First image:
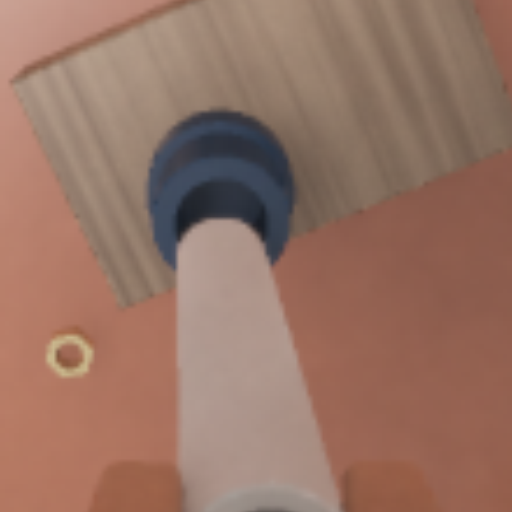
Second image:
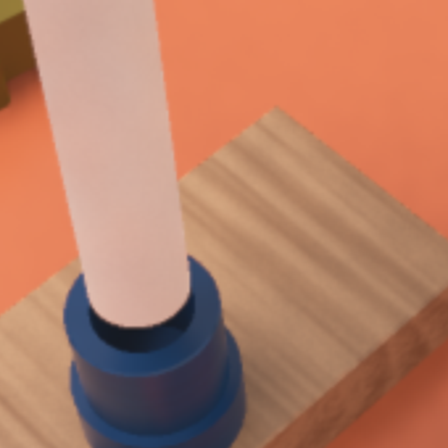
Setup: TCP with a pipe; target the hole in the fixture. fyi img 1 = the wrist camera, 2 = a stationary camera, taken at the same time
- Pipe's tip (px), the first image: x=220, y=261
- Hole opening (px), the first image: x=221, y=224
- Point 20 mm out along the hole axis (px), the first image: x=222, y=260
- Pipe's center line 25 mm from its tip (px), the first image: x=227, y=305
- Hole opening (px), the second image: x=142, y=307
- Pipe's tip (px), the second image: x=139, y=285
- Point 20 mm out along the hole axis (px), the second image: x=125, y=232
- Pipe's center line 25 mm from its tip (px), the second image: x=119, y=172
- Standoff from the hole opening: 10.8 mm
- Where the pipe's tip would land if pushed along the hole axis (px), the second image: x=147, y=325
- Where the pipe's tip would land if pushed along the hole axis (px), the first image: x=220, y=242
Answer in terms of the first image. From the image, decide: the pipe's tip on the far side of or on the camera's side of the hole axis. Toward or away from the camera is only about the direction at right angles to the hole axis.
Far side
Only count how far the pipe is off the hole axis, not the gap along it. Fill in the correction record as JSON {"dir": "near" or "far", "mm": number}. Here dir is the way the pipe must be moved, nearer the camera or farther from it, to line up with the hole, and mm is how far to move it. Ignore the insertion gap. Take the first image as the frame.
{"dir": "near", "mm": 3.3}
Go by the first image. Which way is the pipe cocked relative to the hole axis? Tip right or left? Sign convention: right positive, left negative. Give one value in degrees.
-2
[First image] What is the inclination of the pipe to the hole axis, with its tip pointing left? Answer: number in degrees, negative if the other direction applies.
2
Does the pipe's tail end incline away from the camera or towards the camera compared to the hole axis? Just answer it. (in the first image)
Towards
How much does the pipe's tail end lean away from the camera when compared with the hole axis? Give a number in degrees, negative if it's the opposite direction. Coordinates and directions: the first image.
-3
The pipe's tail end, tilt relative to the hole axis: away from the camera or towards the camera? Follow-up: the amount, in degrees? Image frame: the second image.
4° away
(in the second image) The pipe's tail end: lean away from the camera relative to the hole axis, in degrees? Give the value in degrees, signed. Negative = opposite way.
4
